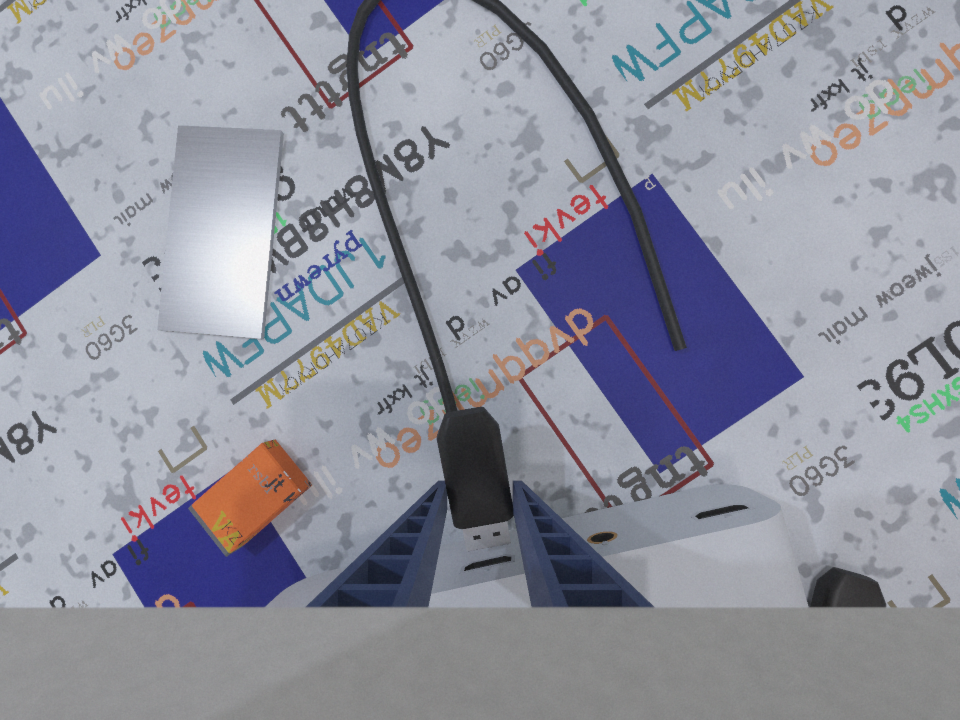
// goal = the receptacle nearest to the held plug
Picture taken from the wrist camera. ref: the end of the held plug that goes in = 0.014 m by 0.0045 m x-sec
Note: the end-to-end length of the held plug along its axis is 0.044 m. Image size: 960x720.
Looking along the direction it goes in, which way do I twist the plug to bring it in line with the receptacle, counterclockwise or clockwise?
Twist it 4° clockwise.
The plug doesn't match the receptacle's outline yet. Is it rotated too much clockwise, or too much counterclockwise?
It's rotated too much counterclockwise.
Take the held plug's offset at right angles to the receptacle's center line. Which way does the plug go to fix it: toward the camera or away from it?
Toward the camera, 4 mm.
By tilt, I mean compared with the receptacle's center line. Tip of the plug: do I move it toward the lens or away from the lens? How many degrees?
Toward the lens, 13°
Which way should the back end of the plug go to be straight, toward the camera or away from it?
Away from the camera, by 13°.
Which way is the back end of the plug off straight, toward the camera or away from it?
Toward the camera, by 13°.
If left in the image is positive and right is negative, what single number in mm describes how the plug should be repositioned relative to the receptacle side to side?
+2 mm
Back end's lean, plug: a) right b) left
a
